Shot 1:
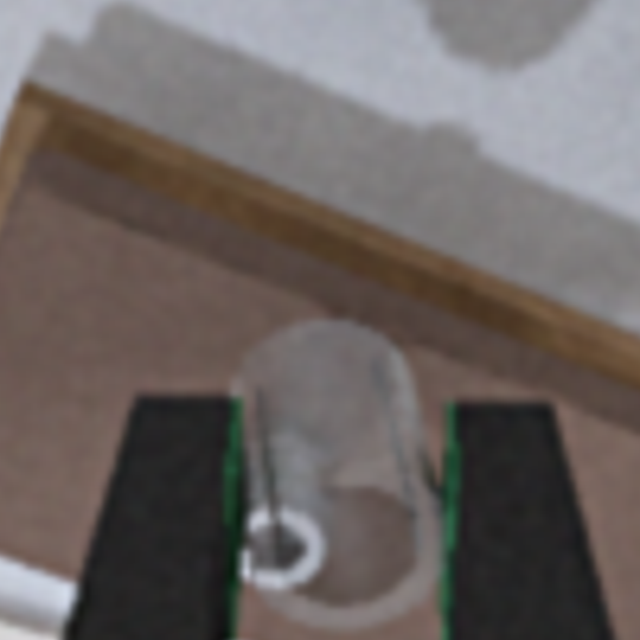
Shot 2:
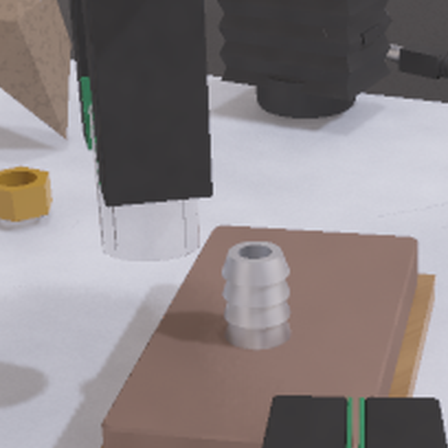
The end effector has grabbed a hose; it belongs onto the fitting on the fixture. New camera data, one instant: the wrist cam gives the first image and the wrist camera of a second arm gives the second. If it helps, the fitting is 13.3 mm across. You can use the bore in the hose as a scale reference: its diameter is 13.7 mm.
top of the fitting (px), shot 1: [275, 548]
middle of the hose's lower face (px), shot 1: [322, 399]
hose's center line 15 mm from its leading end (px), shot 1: [336, 477]
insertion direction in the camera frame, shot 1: [0.02, -0.54, 0.84]
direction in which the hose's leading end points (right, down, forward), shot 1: [-0.09, -0.55, 0.83]
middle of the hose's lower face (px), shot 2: [151, 246]
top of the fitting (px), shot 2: [254, 251]
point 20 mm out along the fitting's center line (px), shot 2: [251, 153]
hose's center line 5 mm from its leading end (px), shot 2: [149, 221]
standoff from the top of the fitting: 1.2 mm
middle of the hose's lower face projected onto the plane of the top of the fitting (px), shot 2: [151, 252]
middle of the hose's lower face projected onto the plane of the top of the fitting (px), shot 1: [322, 394]
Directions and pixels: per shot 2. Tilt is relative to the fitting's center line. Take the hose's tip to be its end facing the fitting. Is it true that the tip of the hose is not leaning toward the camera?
No
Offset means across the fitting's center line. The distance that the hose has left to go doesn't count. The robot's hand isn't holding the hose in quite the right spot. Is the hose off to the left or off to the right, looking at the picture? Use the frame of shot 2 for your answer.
It's off to the left.
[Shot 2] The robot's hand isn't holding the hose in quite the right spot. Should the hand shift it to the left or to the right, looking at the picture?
It should shift it to the right.
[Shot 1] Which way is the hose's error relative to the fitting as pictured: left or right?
Right
